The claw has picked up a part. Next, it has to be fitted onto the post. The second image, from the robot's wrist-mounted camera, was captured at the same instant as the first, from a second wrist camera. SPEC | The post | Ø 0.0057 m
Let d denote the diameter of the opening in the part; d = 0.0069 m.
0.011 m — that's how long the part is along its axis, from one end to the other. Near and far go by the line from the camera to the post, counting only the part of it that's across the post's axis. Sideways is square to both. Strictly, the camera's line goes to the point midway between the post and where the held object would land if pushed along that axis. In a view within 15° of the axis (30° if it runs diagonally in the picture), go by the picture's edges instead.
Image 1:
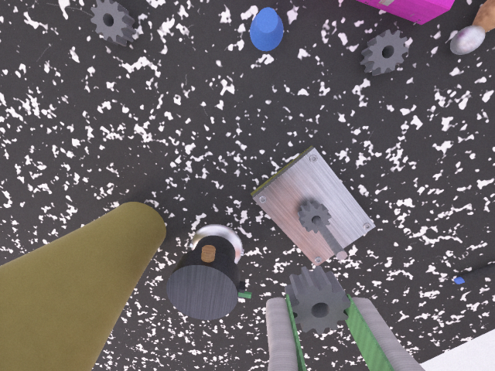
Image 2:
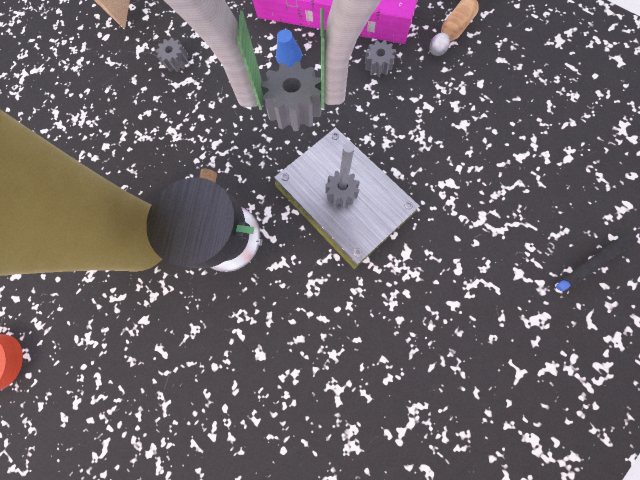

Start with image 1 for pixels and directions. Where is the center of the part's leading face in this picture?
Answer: (311, 288)

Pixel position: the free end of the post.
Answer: (341, 255)

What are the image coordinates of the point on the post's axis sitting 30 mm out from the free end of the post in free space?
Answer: (374, 301)

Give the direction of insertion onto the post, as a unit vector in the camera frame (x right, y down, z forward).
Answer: [0.00, -0.29, 0.96]

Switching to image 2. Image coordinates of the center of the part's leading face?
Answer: (294, 107)

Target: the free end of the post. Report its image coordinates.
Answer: (348, 147)

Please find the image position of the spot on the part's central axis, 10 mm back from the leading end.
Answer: (291, 87)

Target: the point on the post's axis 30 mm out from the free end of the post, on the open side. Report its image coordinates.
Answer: (355, 102)

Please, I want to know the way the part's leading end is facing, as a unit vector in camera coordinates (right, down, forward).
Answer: [0.00, 0.29, 0.96]

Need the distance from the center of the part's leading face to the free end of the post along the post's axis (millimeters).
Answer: 25.4

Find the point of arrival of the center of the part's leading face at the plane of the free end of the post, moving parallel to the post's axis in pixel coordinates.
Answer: (299, 144)

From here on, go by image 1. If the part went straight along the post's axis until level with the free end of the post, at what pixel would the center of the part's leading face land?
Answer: (297, 252)

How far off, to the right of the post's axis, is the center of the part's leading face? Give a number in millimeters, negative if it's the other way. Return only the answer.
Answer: -20.0

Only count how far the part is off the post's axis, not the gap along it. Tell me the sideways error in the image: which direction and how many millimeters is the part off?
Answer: Left, 20.0 mm

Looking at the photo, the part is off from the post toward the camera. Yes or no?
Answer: Yes

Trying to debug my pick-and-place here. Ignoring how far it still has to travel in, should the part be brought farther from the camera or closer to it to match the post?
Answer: Farther

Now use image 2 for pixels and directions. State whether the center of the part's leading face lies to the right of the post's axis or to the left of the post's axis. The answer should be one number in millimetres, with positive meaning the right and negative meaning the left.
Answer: -24.3
